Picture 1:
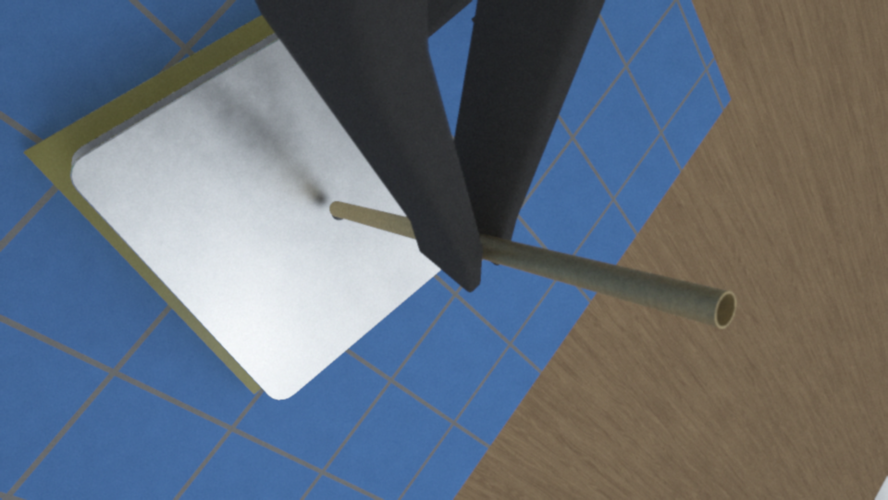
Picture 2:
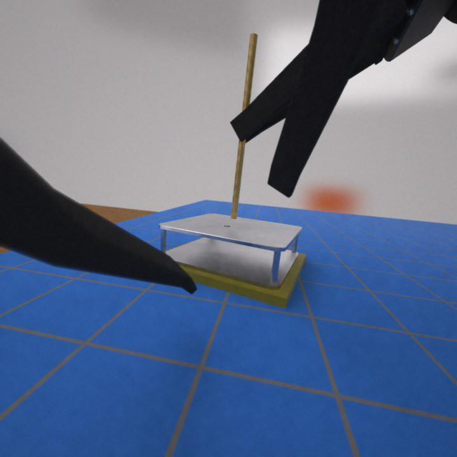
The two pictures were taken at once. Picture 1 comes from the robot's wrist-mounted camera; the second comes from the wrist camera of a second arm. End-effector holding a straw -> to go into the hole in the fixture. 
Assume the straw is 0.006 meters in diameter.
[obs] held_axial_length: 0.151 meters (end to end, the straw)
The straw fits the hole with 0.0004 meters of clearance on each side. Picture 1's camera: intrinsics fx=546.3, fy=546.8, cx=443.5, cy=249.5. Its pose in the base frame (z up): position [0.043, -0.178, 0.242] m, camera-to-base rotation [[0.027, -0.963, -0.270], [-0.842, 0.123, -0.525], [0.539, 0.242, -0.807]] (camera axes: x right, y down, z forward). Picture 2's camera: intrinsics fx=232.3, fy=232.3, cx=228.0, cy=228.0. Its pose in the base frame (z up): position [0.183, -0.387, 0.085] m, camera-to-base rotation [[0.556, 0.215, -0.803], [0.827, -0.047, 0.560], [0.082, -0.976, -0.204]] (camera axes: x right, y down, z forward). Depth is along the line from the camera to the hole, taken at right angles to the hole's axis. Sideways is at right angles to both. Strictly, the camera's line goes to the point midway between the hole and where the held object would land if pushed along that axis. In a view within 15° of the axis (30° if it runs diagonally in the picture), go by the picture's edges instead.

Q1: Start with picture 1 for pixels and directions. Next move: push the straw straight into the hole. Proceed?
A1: Not yet. Swing the straw's back end 4.5° down in the image, pivoting on its leading end. Move the straw 0.8 mm down in the image and 5.5 mm away from the camera. Then slide it straight in.
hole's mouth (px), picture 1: (339, 212)
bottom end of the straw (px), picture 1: (336, 208)
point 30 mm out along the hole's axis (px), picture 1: (371, 228)
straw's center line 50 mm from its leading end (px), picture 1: (402, 225)
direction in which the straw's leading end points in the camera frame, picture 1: [-0.56, -0.17, 0.81]
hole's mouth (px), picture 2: (227, 226)
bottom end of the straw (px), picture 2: (233, 218)
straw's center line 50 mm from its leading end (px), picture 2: (239, 165)
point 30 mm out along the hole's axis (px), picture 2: (229, 195)
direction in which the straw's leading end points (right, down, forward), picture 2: [-0.10, 0.96, 0.28]
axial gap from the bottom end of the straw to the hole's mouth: 8.4 mm
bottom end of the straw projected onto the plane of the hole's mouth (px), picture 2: (232, 226)
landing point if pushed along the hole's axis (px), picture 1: (328, 204)

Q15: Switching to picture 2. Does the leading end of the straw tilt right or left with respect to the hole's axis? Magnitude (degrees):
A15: left, 1.2°
